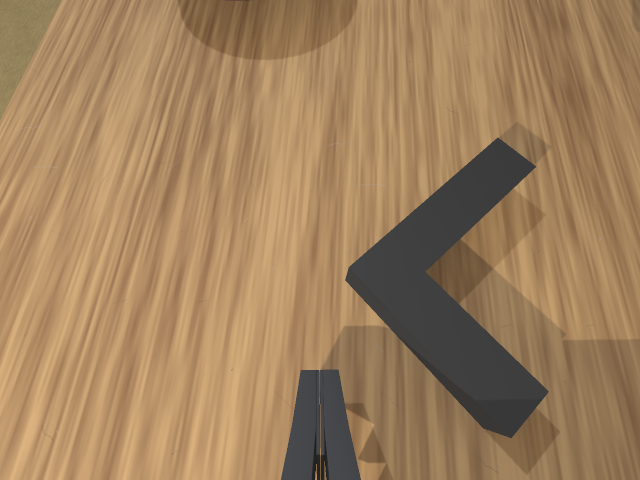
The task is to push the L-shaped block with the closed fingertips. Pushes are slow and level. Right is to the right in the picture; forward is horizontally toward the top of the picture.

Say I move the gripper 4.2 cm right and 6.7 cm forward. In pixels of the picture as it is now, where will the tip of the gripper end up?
(410, 225)

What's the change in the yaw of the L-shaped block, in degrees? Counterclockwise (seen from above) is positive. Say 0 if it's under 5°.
-33

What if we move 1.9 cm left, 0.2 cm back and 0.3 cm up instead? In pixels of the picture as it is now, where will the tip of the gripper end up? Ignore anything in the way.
(269, 391)

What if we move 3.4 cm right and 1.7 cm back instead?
(411, 437)

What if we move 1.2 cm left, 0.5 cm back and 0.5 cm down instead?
(290, 397)
